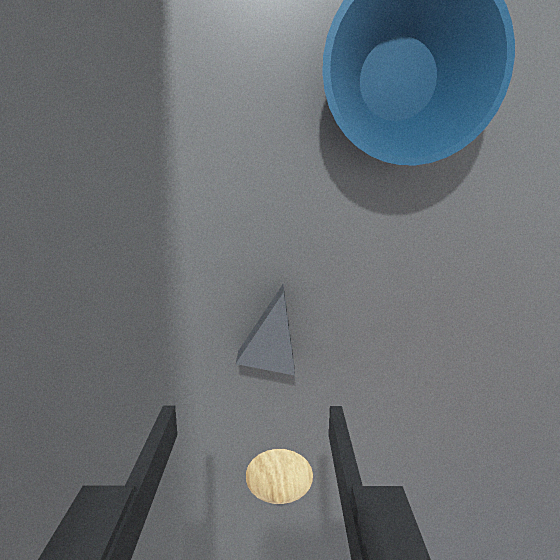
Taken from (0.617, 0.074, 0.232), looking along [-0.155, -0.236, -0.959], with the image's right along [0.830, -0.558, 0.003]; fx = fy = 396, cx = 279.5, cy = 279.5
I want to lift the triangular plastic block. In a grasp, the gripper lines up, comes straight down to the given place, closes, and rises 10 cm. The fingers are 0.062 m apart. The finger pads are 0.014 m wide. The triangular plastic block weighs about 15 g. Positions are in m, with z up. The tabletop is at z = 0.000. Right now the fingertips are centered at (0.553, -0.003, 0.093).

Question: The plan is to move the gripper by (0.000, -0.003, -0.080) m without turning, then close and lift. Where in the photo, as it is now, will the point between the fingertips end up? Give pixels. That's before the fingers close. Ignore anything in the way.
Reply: (264, 339)

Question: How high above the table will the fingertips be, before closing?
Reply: 0.013 m

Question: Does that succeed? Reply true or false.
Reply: true

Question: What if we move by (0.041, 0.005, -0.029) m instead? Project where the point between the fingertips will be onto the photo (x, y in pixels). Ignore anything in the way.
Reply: (322, 329)

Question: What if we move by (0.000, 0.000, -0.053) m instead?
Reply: (259, 357)
